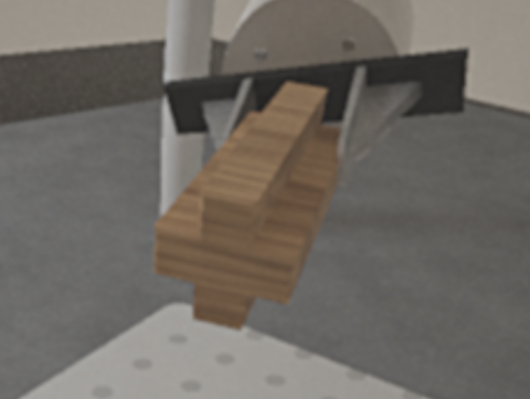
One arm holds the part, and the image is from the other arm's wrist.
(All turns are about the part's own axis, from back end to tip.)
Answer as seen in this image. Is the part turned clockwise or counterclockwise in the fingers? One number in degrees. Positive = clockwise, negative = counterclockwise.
14

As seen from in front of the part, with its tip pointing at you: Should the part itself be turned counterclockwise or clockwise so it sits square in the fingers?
Counterclockwise
